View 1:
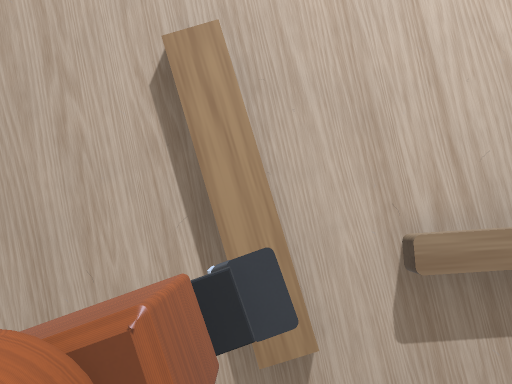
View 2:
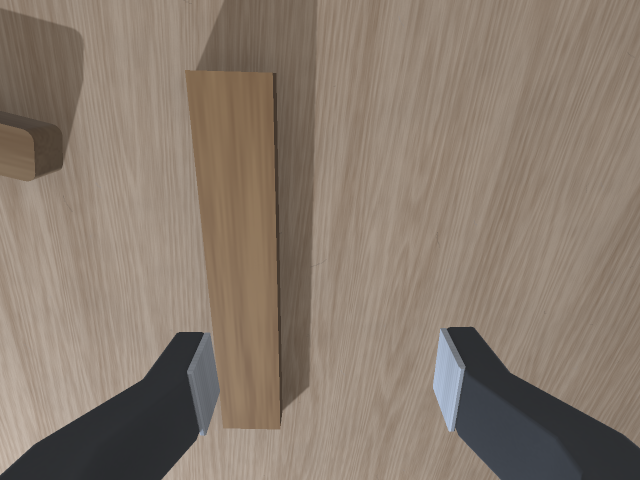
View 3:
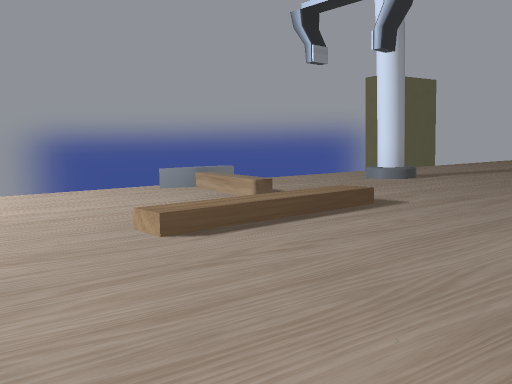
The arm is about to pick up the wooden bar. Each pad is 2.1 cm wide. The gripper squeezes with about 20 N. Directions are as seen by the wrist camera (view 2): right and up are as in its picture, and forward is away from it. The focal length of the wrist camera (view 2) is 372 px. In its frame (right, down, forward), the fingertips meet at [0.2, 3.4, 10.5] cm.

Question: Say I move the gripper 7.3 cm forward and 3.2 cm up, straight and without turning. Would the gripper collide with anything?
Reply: No.

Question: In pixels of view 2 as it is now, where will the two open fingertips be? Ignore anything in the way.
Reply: [258, 245] and [388, 242]

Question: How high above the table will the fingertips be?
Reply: 6.0 cm
